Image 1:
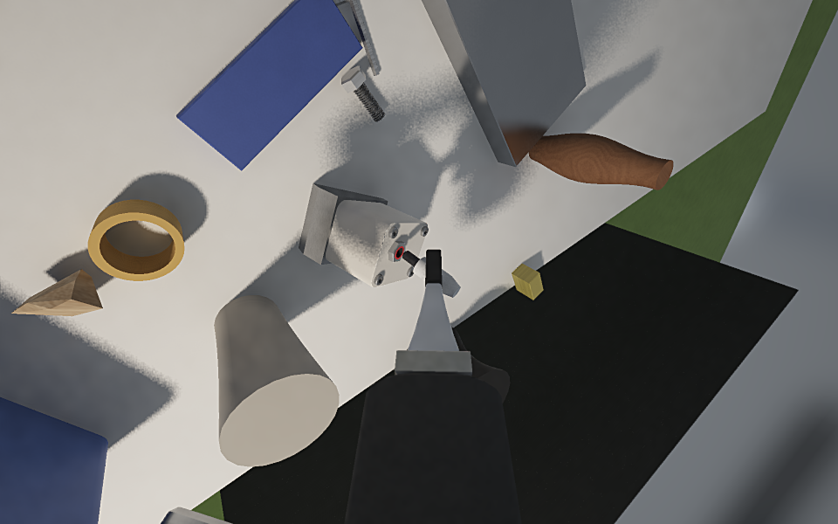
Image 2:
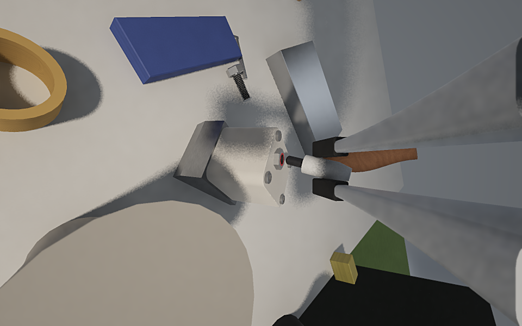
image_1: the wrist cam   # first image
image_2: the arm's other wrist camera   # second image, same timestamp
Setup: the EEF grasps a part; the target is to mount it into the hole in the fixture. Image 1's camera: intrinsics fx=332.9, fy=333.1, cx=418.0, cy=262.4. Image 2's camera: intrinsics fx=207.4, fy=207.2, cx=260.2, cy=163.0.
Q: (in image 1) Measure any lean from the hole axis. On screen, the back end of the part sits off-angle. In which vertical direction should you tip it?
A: Up

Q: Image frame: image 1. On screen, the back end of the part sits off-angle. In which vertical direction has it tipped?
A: Down

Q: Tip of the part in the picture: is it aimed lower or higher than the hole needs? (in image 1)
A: higher

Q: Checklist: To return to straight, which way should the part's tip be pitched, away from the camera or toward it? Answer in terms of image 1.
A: The tip should be pitched 5° away from the camera.
